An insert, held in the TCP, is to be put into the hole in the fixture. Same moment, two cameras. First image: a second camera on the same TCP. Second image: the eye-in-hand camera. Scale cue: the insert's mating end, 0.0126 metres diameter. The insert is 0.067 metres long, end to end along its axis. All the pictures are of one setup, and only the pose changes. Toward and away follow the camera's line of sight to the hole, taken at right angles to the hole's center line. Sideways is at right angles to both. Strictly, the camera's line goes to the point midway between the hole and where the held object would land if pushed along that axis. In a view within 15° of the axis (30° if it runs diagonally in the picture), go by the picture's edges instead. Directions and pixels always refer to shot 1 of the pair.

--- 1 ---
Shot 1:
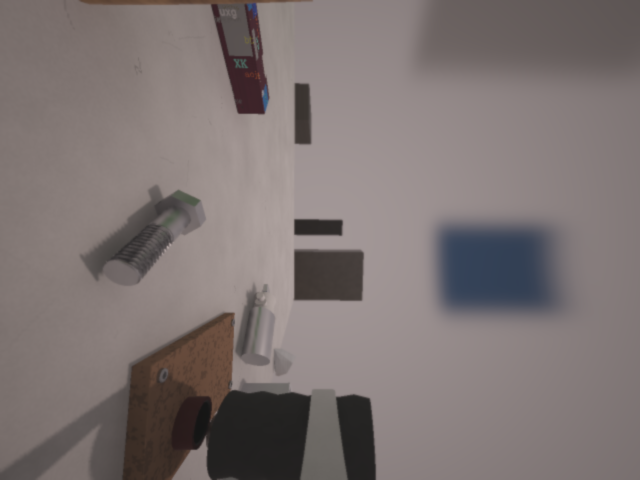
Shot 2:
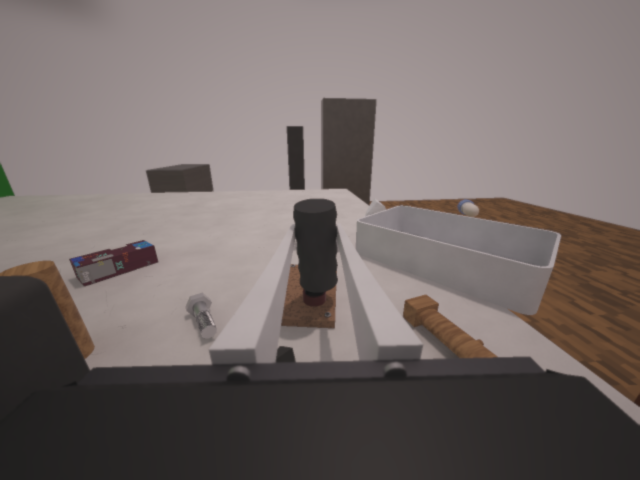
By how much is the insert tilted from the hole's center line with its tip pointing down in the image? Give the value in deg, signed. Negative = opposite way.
-3
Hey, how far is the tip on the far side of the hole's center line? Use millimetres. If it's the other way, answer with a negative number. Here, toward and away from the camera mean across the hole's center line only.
+2.4
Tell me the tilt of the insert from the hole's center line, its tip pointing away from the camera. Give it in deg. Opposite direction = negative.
+7
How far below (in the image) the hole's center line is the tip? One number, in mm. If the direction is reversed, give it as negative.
+2.9
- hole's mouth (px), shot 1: (202, 421)
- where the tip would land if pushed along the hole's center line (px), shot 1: (202, 430)
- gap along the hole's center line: 4.7 mm

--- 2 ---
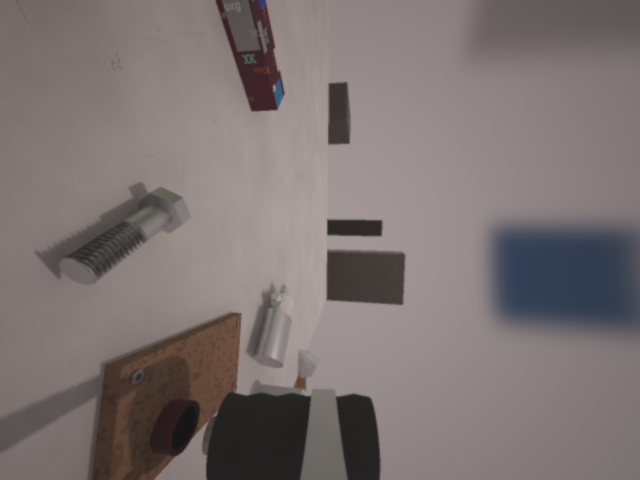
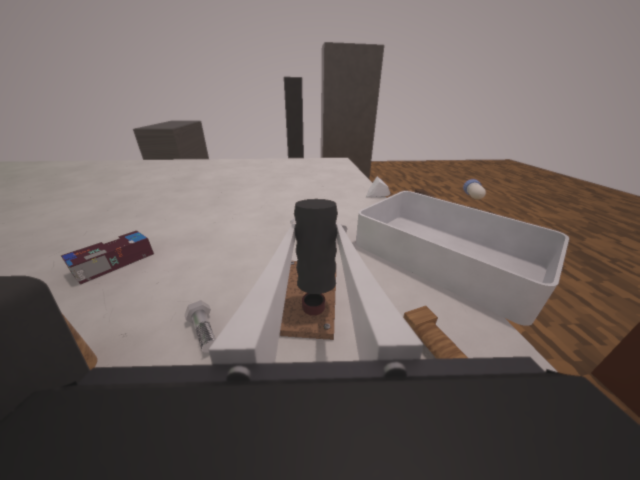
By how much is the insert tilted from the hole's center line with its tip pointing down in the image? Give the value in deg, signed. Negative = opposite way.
+6
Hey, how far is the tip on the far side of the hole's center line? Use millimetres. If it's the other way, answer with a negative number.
+2.0
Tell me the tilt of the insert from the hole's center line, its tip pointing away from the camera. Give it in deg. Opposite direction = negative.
-6
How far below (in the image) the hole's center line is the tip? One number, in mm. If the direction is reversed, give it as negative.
+1.4
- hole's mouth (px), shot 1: (185, 426)
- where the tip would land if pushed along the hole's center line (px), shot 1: (186, 431)
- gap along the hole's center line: 10.2 mm

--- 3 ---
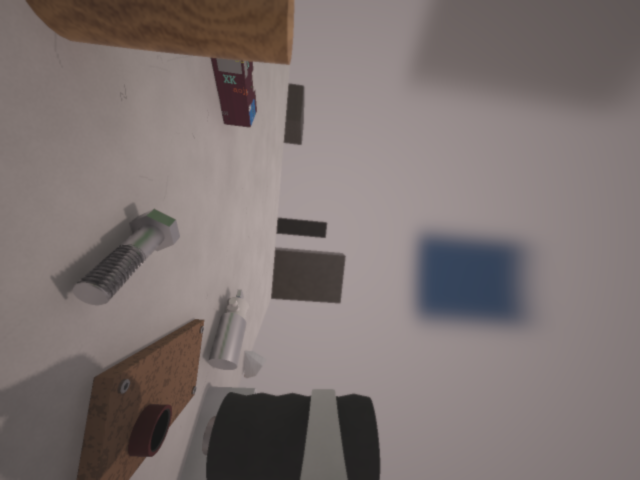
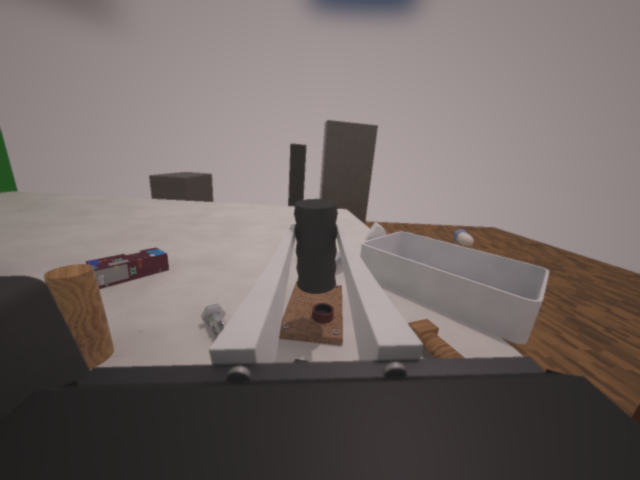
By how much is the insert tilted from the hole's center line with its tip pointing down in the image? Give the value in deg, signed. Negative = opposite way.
0
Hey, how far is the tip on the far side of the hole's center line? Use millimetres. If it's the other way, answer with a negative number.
-13.8
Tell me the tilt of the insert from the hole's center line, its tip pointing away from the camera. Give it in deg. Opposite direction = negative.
+7
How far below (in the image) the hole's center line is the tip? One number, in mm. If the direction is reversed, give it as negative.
+1.6
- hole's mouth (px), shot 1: (161, 429)
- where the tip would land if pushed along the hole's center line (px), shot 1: (146, 433)
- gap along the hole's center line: 24.6 mm
